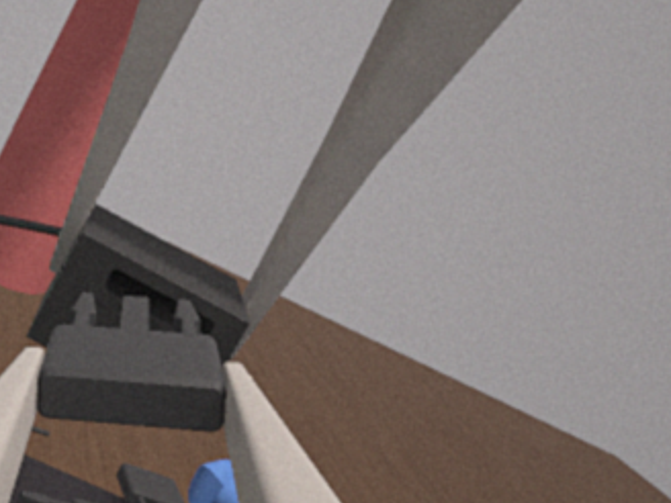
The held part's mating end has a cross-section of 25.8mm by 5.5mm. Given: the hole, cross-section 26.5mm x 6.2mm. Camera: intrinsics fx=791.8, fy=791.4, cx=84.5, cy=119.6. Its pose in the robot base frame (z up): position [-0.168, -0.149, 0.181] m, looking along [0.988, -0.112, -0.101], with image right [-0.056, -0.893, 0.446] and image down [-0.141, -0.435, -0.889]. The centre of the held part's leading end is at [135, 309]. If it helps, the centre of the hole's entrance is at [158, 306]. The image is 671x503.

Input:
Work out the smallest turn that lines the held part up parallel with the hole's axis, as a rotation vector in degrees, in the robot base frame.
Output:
[0, -1, 0]
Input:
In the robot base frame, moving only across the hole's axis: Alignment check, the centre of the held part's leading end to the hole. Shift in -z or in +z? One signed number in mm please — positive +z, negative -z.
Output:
-1
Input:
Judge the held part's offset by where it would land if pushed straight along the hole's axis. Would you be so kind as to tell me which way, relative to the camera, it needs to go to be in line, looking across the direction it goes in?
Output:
Away from the camera
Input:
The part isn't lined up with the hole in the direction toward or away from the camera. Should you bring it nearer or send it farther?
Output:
Farther
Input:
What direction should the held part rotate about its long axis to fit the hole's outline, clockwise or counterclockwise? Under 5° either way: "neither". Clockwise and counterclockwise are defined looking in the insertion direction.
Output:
clockwise
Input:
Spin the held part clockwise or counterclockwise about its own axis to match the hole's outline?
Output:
clockwise
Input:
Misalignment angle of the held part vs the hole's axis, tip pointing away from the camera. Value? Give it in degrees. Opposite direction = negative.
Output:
+1
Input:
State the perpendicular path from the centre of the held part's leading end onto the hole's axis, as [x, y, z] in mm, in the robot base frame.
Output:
[-0.9, -5.9, -0.7]
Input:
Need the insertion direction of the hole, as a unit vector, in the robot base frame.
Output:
[0.99, -0.15, 0.03]
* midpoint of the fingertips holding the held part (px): [131, 376]
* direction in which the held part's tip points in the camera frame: [0.08, -0.08, 0.99]
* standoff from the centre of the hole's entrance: 12 mm
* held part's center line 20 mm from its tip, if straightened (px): [132, 345]
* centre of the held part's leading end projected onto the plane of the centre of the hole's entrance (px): [136, 291]
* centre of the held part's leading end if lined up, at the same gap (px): [158, 324]
